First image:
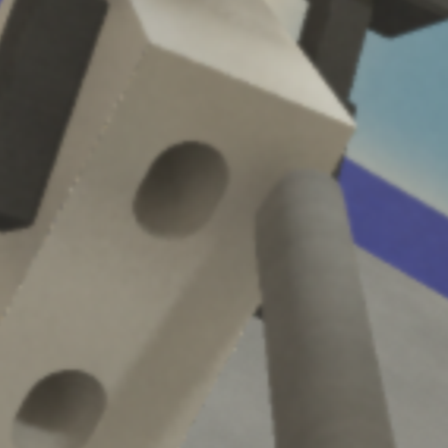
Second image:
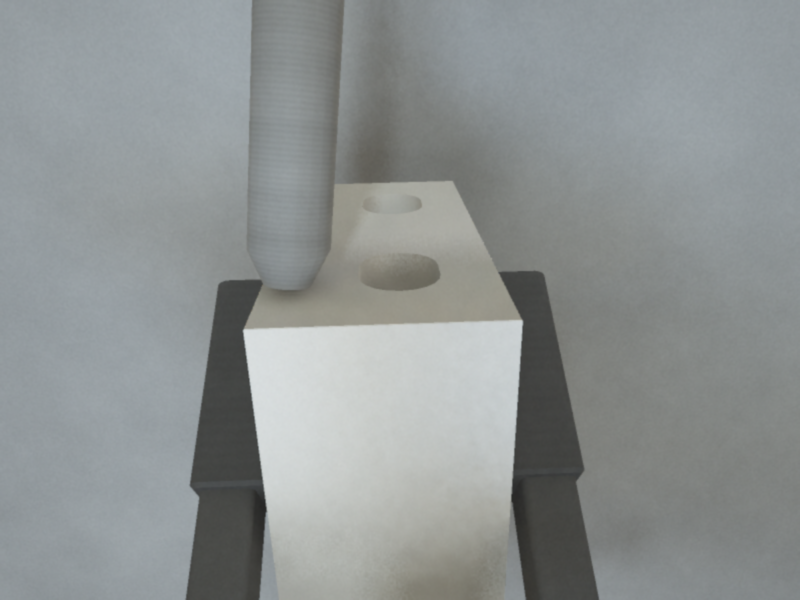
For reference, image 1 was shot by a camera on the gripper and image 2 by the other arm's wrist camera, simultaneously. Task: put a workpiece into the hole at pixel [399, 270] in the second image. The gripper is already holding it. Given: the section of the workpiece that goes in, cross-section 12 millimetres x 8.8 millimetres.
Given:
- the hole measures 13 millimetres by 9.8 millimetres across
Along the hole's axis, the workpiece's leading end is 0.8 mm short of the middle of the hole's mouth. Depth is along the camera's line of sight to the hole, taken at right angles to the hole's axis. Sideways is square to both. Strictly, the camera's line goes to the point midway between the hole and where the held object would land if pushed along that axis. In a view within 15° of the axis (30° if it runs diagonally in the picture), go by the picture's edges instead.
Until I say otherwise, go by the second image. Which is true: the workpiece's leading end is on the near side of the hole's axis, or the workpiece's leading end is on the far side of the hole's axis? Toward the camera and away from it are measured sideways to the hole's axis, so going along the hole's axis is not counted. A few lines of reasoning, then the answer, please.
The second image: leading end at (288, 282), hole at (399, 270)
The first image: leading end at (295, 193), hole at (181, 191)
Let g be the gap along the axis, d the offset away from the second image's camera, and s the offset to the right in the second image
s ≈ -13.0 mm
In the second image it looks -1.2 mm out along the axis: 0.94 g + 0.35 d + 0.03 s = -1.2
In the first image it looks 12.3 mm across the axis (right is positive): -0.69 d - 0.72 s = 12.3
Solving: g = 0.7 mm, d = -4.3 mm
Final answer: Near side

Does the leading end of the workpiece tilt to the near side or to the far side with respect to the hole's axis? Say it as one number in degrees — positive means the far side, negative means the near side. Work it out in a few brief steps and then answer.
If it were straight, the workpiece would be seen about 69° from end-on
It's seen about 77° from end-on
Its rear end leans 77 - 69 = 8° to the far side, so its leading end points to the near side
Final answer: -8

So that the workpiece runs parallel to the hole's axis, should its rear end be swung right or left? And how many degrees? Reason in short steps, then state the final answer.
Leading end at (288, 282)
20 mm back along its center line: (295, 99)
If it were straight, that would be at (271, 99)
The difference has a component of 22.5 px right
At about 9.74 px/mm, that's 22.5 / 9.74 = 2.3 mm
Its rear end leans asin(2.3 / 20) = 7° that way, so its leading end points left
Final answer: Left, 7°

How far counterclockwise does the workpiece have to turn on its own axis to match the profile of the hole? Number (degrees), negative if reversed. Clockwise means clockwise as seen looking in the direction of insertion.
3

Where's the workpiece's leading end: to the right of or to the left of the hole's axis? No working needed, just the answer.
Left
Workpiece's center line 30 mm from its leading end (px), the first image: (320, 353)
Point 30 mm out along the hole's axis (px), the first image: (236, 326)
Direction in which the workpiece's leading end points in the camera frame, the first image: [-0.15, -0.38, 0.91]
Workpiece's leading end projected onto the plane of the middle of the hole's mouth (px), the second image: (289, 289)
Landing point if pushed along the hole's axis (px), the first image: (294, 190)

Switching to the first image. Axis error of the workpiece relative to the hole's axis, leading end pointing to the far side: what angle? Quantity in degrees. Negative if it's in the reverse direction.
-1

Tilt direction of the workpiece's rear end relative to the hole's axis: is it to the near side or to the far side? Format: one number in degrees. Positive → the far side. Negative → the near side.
1
